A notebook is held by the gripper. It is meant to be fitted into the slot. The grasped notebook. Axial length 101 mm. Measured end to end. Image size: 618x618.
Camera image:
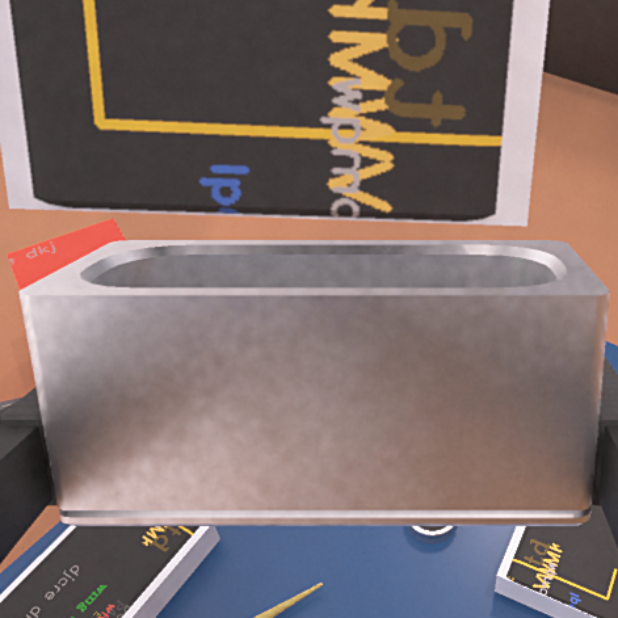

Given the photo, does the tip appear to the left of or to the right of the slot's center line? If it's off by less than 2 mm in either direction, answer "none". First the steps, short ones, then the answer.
Tip at (279, 203), slot at (328, 263)
Gap along the axis ≈ 8.7 mm
Pushed straight in, it lands at (283, 273)
Its miss has a component of 44.7 px left
Scale that way ≈ 7.91 px/mm
Offset = 44.7 / 7.91 = 5.7 mm
Final answer: left

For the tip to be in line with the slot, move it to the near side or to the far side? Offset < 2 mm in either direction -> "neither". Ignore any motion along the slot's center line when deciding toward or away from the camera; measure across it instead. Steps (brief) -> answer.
Tip at (279, 203), slot at (328, 263)
Gap along the axis ≈ 8.7 mm
Pushed straight in, it lands at (283, 273)
Its miss has a component of 7.8 px to the near side
Scale that way ≈ 1.98 px/mm
Offset = 7.8 / 1.98 = 3.9 mm
Final answer: far side

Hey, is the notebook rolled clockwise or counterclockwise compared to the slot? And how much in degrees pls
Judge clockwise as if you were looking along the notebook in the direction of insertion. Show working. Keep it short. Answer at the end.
Across its tip, its midline runs from (36, 195) to (509, 212)
Matched to the slot, that would run from (44, 192) to (511, 215)
So it's rolled about 4° counterclockwise
Final answer: counterclockwise, 4°

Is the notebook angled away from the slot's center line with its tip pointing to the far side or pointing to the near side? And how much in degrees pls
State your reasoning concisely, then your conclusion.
If it were straight, the notebook would be seen about 81° from end-on
It's seen about 79° from end-on
Its back end leans 81 - 79 = 2° to the near side, so its tip points to the far side
Final answer: far side, 2°

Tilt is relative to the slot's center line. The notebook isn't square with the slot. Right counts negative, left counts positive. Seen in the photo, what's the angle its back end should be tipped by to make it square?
3°

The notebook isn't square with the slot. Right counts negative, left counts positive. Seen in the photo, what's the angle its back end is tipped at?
-3°

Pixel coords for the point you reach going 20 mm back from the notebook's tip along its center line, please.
(277, 26)

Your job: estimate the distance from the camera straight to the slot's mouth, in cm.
9.4 cm

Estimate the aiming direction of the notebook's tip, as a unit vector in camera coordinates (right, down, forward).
[-0.05, 0.95, 0.32]

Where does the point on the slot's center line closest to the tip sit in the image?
(325, 197)
